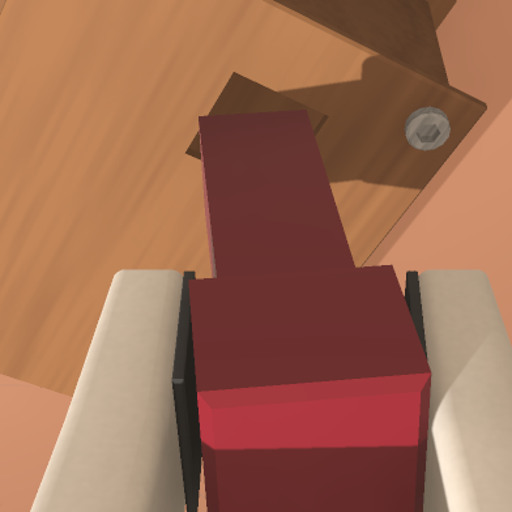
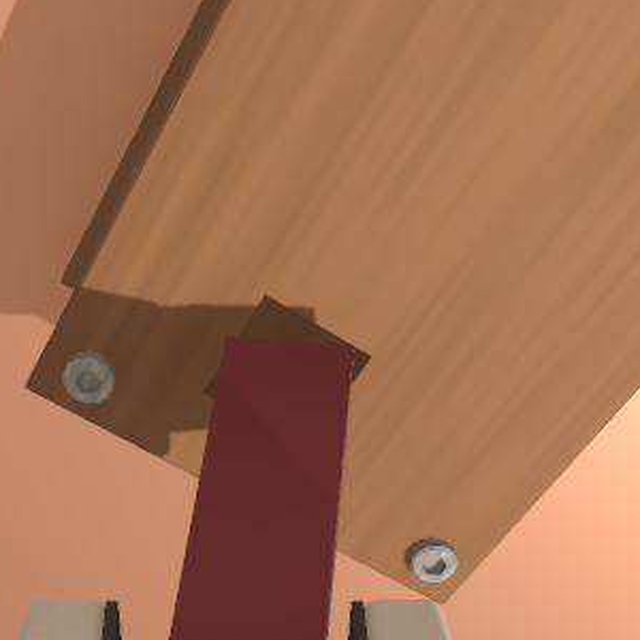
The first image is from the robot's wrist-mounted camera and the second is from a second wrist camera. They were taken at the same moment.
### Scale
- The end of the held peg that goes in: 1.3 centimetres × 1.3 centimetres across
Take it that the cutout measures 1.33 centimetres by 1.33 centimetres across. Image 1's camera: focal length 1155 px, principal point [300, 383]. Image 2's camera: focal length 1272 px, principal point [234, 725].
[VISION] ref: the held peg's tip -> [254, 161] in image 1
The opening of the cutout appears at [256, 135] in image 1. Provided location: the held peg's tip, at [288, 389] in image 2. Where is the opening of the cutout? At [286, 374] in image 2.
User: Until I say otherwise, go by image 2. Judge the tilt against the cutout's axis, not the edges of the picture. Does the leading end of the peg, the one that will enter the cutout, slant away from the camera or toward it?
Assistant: toward

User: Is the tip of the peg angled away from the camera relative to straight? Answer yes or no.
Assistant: no

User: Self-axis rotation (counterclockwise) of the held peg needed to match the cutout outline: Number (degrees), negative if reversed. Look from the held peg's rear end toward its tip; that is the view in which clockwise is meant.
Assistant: -30.0

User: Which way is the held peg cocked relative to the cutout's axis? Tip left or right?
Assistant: right

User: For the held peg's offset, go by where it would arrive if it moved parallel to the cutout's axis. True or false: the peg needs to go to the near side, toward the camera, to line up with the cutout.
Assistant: False
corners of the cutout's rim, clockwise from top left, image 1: [233, 71], [329, 116], [276, 192], [184, 153]
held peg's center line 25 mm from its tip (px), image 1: [274, 262]
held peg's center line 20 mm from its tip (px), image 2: [269, 527]
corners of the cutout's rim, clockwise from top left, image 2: [265, 294], [372, 356], [305, 448], [202, 392]
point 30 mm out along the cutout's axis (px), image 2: [278, 537]
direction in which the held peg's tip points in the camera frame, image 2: [0.12, -0.81, 0.57]
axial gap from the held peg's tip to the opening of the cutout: 4.6 mm
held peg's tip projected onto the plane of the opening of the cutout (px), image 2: [289, 368]
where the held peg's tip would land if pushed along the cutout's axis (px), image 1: [253, 140]

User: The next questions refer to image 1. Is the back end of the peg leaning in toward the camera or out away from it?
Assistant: toward

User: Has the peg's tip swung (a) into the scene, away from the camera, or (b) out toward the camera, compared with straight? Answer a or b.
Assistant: a
